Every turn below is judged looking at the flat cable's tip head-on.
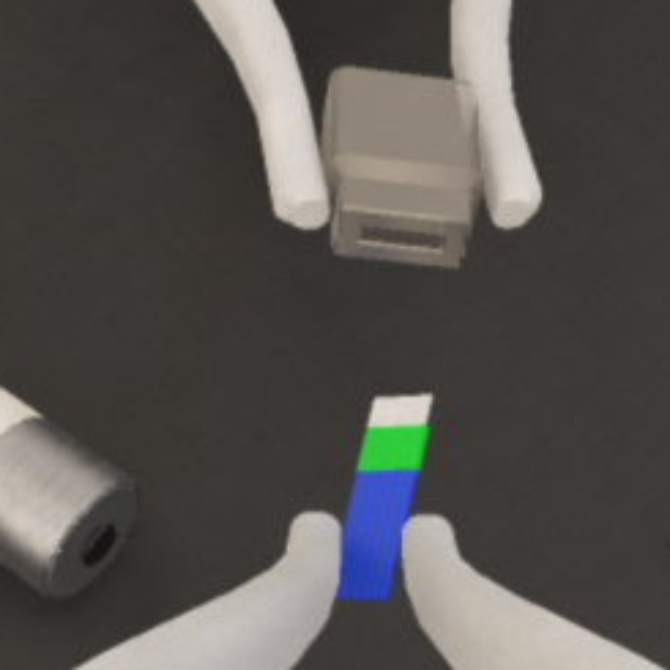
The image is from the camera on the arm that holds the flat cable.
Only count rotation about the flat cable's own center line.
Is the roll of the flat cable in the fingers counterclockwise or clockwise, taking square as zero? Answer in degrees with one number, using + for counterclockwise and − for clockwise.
-30
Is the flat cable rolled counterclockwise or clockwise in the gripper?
Clockwise
